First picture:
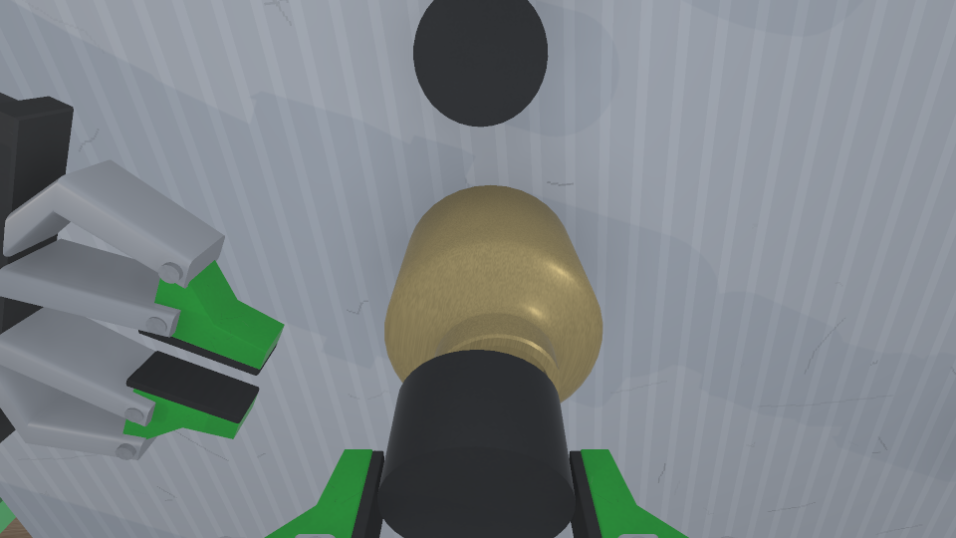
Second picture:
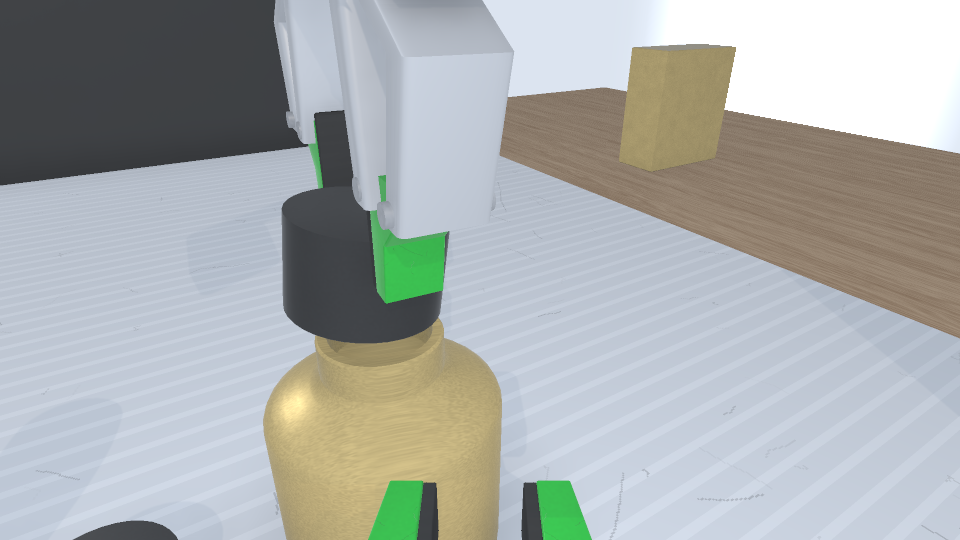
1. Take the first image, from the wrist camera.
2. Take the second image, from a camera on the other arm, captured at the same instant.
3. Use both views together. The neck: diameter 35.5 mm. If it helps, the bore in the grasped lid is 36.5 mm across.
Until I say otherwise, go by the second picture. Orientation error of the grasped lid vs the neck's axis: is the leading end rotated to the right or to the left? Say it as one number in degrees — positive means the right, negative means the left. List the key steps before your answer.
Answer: Leading end at (364, 302)
10 mm back along its center line: (366, 267)
If it were straight, that would be at (360, 268)
The difference has a component of 5.2 px to the right
At about 4.08 px/mm, that's 5.2 / 4.08 = 1.3 mm
Its back end leans asin(1.3 / 10) = 7° that way, so its leading end points to the left
=> -7

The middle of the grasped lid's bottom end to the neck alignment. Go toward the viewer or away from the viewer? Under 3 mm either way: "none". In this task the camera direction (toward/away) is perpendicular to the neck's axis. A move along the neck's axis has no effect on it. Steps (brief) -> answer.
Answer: The second picture: leading end at (364, 302), neck at (380, 330)
The first picture: leading end at (478, 408), neck at (496, 389)
Let g be the gap along the axis, d the offset away from the second picture's camera, and s the offset to the right in the second picture
s ≈ -3.5 mm
In the second picture it looks 7.4 mm out along the axis: 0.85 g + 0.53 d + 0.01 s = 7.4
In the first picture it looks -4.6 mm across the axis (right is positive): 0.95 d - 0.31 s = -4.6
Solving: g = 12.5 mm, d = -6.0 mm
=> away

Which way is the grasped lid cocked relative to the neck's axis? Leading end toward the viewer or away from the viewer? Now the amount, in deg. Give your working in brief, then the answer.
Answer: If it were straight, the grasped lid would be seen about 61° from end-on
It's seen about 62° from end-on
Its back end leans 62 - 61 = 1° away from the viewer, so its leading end points toward the viewer
=> 1 deg toward

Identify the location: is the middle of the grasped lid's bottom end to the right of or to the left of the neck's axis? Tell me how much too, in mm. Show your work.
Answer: Leading end at (364, 302), neck at (380, 330)
Gap along the axis ≈ 12.5 mm
Pushed straight on, it lands at (368, 343)
Its miss has a component of 13.2 px to the left
Scale that way ≈ 3.74 px/mm
Offset = 13.2 / 3.74 = 3.5 mm
=> 3.5 mm left
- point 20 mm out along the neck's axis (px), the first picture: (499, 447)
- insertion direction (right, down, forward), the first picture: [0.00, -0.45, 0.89]
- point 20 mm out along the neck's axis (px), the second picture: (374, 265)
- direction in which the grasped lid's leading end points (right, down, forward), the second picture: [-0.13, 0.91, 0.40]
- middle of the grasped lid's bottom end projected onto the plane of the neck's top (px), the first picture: (478, 375)

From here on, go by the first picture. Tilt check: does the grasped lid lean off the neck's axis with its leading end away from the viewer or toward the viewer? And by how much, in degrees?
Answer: 7 deg toward
